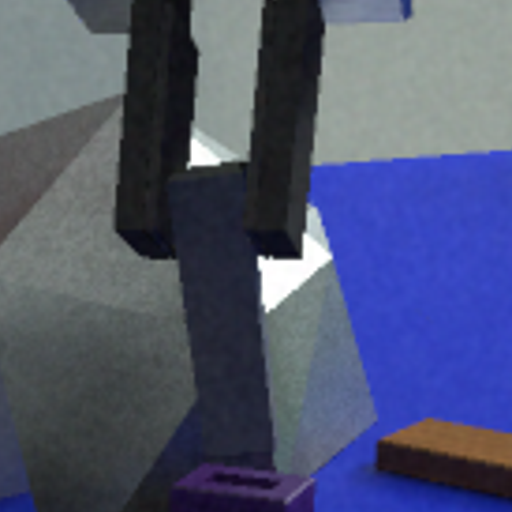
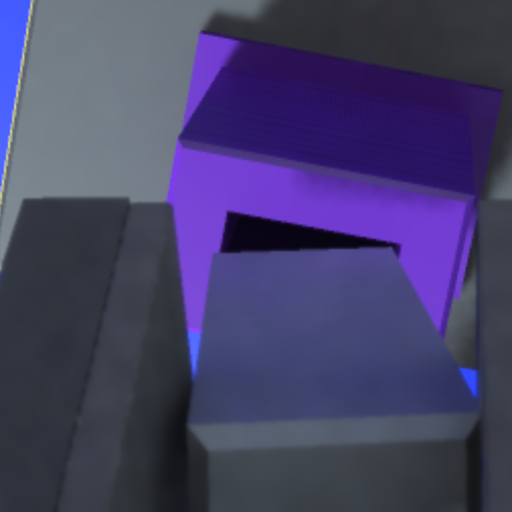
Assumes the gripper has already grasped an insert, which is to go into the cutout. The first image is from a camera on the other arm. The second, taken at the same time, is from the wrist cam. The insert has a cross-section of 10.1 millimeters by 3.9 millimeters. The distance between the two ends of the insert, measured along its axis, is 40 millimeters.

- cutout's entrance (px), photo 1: (243, 480)
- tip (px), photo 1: (243, 452)
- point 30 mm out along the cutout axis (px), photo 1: (248, 267)
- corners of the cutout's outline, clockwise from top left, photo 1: (203, 480), (215, 472), (282, 480), (271, 489)
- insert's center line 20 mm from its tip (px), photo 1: (226, 318)
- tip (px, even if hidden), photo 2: (302, 282)
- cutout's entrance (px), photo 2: (308, 261)
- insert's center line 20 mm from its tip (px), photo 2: (316, 356)
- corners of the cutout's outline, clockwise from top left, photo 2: (227, 210), (401, 244), (387, 312), (214, 279)
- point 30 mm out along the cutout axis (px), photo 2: (252, 487)
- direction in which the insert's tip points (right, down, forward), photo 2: [-0.12, -0.02, 0.99]
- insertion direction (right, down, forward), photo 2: [-0.01, -0.18, 0.98]
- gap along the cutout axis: 0.004 m
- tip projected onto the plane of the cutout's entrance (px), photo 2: (308, 259)
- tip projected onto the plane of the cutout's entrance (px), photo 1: (242, 481)
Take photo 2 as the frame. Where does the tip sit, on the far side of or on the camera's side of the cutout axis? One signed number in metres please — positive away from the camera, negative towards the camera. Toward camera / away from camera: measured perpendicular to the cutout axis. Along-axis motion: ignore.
0.000
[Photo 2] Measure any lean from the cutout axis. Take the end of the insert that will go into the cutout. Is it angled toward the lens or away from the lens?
Away from the lens
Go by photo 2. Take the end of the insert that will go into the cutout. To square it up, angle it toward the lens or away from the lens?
Toward the lens
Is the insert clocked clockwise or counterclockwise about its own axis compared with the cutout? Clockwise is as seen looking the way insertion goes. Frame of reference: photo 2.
counterclockwise
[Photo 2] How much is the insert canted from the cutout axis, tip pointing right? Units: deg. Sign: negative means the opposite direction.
-4
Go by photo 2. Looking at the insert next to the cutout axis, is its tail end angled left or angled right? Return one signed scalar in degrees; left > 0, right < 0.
-4
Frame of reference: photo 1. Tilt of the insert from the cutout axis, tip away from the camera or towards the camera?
away
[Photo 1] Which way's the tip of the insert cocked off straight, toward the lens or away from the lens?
Away
